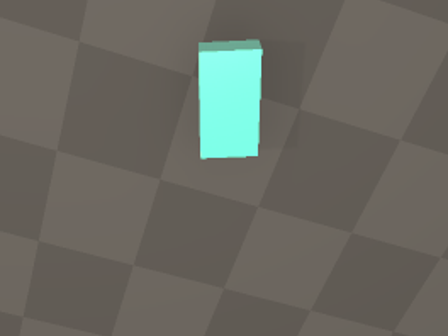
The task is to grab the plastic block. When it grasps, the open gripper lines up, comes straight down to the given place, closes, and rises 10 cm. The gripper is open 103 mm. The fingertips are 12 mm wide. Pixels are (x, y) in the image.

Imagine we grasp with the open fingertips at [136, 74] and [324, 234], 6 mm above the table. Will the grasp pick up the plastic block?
No
